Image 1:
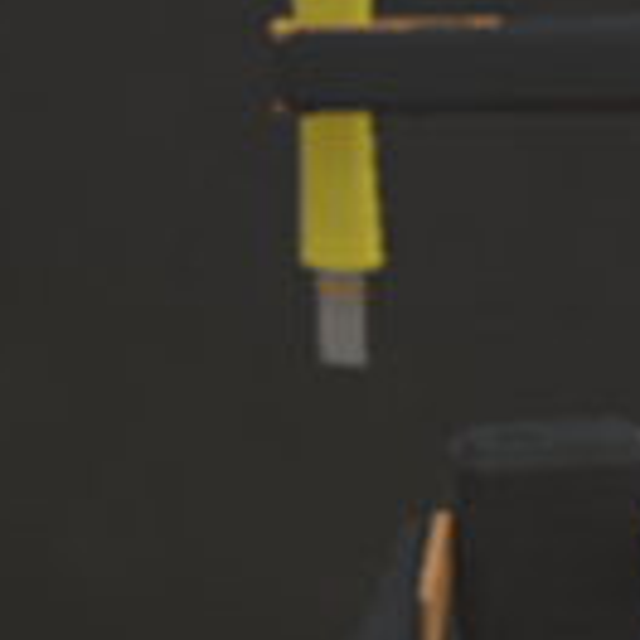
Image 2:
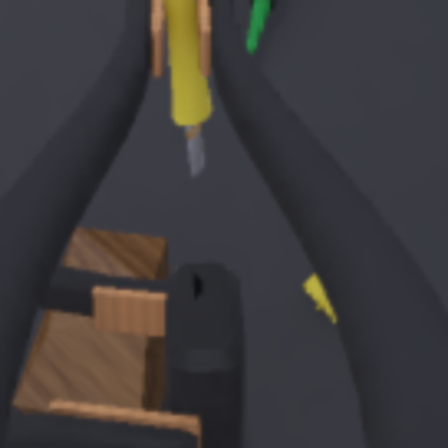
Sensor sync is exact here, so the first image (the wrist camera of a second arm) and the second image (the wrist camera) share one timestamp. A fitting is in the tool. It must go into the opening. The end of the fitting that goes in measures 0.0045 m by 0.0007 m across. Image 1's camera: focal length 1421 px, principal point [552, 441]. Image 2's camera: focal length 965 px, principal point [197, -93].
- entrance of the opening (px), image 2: [198, 285]
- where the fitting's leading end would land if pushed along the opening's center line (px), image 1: [348, 443]
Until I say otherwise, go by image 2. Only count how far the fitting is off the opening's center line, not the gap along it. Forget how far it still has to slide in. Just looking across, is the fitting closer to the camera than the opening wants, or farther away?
farther away
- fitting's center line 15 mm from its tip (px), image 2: [189, 85]
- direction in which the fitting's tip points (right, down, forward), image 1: [-0.02, 0.92, 0.40]
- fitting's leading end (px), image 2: [199, 169]
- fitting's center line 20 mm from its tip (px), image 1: [337, 156]
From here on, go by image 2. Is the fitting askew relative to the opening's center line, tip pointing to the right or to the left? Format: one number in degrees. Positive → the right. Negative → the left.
+5
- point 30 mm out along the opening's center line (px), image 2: [196, 100]
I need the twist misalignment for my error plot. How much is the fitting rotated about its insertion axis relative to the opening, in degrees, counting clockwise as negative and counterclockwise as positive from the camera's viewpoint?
-24°
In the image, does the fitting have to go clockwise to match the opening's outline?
No.
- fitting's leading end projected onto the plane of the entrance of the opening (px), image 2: [199, 214]
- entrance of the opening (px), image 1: [518, 436]
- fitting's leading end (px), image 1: [344, 361]
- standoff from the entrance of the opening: 8.4 mm
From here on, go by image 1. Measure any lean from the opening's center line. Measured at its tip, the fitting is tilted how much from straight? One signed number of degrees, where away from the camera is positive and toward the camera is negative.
+5°
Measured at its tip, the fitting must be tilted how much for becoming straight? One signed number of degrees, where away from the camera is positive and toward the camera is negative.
-5°
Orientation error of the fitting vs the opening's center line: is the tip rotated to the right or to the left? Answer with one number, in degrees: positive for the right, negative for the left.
-1
